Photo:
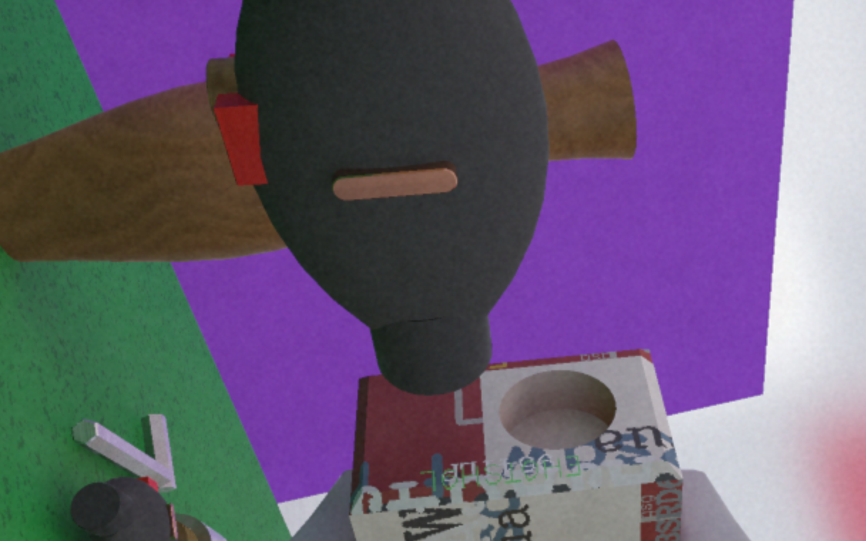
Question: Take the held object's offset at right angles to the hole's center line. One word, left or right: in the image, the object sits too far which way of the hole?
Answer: left
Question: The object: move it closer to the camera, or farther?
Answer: Farther
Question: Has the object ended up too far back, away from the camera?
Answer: No
